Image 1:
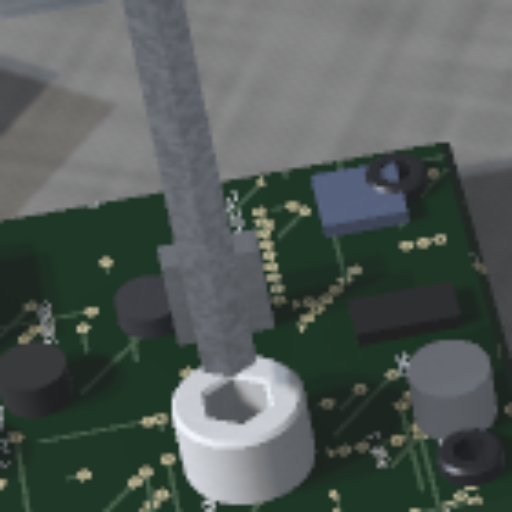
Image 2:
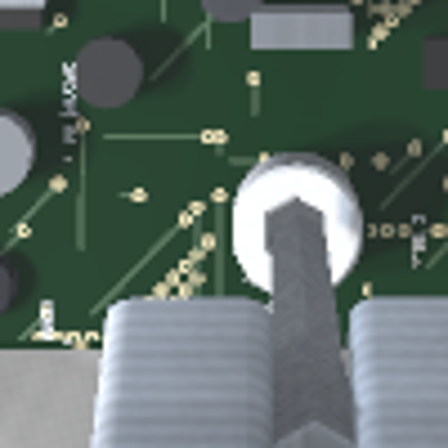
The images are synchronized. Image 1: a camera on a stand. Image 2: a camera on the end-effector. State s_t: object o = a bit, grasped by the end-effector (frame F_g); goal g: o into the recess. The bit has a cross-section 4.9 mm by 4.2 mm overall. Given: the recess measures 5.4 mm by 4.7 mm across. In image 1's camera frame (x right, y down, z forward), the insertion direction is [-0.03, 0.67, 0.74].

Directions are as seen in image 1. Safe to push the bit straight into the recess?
Yes. It's lined up and straight, so push it straight in.
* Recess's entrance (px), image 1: (237, 398)
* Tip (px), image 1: (228, 359)
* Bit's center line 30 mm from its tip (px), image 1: (166, 66)
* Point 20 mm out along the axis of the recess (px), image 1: (197, 212)
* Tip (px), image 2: (297, 242)
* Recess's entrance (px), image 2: (297, 232)
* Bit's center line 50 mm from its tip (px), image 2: (311, 421)
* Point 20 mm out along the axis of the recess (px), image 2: (301, 286)
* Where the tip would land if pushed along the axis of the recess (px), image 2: (297, 232)
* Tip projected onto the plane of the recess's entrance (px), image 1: (236, 398)
